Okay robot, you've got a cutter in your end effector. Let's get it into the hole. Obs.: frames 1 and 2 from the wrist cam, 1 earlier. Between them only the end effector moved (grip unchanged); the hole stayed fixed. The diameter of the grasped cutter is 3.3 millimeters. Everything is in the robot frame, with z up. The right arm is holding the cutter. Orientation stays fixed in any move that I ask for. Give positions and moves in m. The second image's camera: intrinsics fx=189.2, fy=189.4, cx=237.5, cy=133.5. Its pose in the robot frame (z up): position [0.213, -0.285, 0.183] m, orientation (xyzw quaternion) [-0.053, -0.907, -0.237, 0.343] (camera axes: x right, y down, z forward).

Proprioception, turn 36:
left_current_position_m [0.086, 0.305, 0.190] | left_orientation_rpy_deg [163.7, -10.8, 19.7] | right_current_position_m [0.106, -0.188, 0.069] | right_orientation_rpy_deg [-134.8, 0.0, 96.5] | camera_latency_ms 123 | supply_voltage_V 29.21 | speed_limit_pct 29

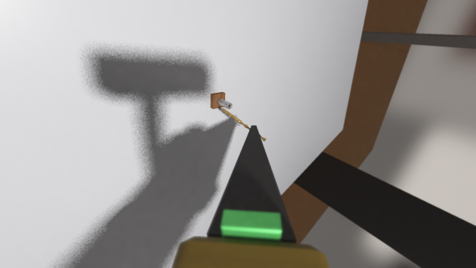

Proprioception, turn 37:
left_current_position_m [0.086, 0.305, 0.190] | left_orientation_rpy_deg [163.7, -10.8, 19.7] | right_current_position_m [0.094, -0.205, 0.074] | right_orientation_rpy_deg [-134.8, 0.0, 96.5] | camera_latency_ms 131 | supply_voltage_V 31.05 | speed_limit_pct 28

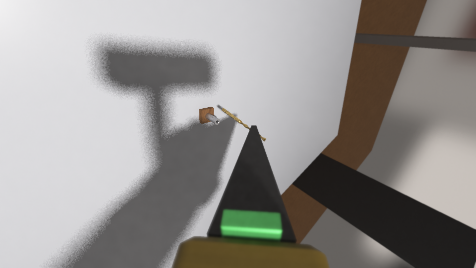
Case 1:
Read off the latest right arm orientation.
[-134.8, 0.0, 96.5]
